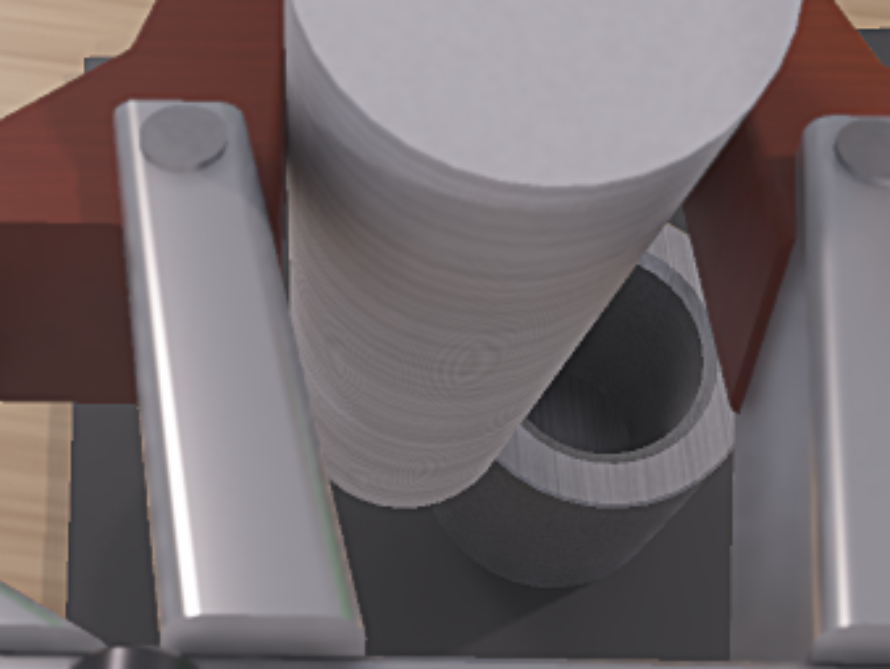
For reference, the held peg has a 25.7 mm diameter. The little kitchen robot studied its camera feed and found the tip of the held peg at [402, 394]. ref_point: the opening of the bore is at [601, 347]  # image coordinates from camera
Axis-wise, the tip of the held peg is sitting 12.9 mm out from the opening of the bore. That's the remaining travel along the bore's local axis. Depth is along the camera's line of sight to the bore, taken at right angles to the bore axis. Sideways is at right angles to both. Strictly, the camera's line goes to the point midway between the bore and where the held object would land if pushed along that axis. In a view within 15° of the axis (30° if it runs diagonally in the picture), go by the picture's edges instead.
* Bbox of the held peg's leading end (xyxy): [292, 287, 512, 507]
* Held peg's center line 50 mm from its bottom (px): [437, 282]
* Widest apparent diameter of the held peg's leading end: 222 px
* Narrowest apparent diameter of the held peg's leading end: 217 px
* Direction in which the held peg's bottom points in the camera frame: [-0.03, 0.38, 0.92]
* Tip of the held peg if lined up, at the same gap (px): [618, 315]
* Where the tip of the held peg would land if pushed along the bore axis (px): [398, 423]
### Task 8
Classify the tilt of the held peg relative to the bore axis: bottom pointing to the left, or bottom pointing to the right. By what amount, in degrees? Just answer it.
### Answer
Left, 2.6°
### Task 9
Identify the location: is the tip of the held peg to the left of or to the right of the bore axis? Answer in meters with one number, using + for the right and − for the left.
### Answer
-0.021
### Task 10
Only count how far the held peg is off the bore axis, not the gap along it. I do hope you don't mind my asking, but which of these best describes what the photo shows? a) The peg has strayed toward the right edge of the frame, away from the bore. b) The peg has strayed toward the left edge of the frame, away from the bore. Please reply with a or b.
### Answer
b
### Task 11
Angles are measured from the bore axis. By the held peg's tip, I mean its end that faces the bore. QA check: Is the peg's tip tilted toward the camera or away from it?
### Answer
The tip is tilted 3.8° away from the camera.
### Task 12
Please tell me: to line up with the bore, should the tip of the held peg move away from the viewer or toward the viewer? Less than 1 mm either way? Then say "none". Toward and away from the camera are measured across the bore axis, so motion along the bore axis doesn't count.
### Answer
Away
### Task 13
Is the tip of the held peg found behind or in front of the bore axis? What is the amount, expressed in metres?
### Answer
In front, 0.018 m
